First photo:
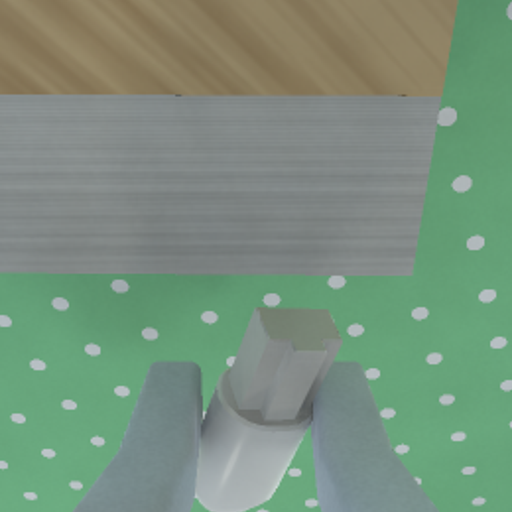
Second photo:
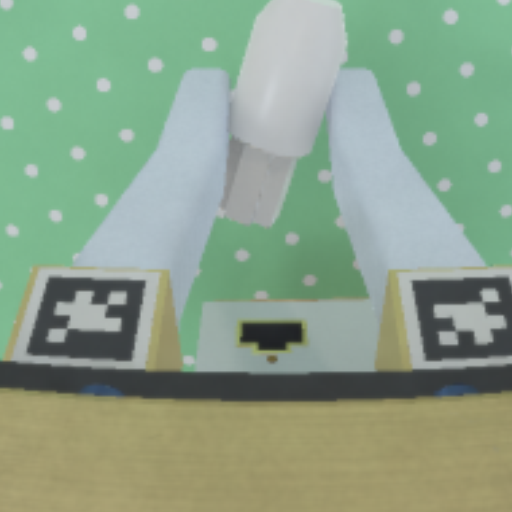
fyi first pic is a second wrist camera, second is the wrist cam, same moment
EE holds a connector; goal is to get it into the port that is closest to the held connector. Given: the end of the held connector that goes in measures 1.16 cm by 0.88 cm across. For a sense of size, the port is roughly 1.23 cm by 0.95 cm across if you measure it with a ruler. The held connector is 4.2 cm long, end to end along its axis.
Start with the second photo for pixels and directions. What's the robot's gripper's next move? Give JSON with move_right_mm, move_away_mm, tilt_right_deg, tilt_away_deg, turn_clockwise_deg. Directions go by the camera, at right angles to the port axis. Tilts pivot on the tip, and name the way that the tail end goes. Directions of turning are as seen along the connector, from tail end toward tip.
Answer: {"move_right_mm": 4.6, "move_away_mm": -2.4, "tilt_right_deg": -17, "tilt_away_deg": 0, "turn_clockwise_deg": -17}
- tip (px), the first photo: (299, 323)
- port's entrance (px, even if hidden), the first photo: (267, 164)
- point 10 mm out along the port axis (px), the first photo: (267, 236)
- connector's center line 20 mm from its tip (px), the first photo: (259, 414)
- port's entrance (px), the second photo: (271, 332)
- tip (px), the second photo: (245, 210)
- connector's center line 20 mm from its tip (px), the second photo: (275, 113)
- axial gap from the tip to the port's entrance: 26.5 mm
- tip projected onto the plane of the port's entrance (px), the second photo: (248, 325)
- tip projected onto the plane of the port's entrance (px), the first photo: (307, 154)
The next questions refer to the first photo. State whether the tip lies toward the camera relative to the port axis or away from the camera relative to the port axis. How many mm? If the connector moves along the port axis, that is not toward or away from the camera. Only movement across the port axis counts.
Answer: 2.5 mm away
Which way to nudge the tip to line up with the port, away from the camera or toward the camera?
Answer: toward
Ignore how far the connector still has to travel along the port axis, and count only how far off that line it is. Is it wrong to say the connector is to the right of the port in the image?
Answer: No
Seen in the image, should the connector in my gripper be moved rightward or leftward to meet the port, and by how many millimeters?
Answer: Leftward, 4.6 mm
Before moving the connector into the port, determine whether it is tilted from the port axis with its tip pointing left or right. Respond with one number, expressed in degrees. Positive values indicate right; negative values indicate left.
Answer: 17
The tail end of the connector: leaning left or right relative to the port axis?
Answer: left
